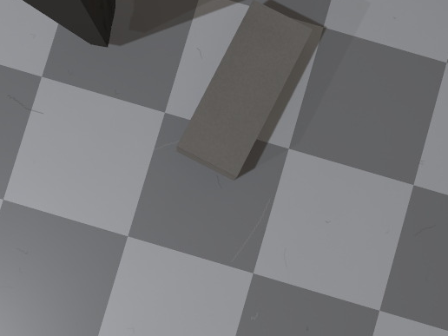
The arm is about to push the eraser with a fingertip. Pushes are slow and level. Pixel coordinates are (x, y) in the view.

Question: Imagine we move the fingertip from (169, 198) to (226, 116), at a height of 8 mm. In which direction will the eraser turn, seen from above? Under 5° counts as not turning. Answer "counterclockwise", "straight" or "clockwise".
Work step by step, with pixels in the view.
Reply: In the view, it goes mostly up.
The center of mass is at (243, 91).
The push's line passes through the center of mass.
Pushing up, through the center of mass, slides it with almost no turn.
Answer: straight
